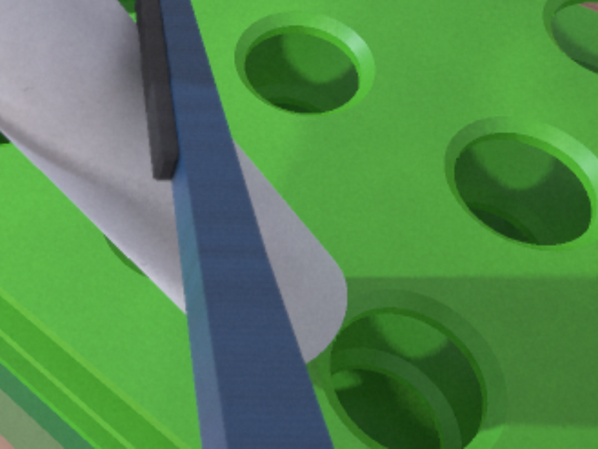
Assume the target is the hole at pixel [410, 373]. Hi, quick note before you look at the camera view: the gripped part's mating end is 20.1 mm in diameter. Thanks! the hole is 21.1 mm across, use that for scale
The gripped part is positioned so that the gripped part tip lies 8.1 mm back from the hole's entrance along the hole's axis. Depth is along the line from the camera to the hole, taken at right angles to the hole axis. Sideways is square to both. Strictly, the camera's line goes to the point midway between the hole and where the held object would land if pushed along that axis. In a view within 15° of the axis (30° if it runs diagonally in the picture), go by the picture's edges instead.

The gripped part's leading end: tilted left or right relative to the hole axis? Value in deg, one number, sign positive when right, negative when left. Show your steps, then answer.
Leading end at [281, 309]
50 mm back along its center line: [74, 83]
If it were straight, that would be at [340, 99]
The difference has a component of 257.4 px left
At about 9.18 px/mm, that's 257.4 / 9.18 = 28.0 mm
Its upper end leans asin(28.0 / 50) = 34° that way, so its leading end points right
=> +34
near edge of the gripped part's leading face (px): [258, 368]
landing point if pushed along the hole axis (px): [275, 331]
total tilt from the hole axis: 35 deg
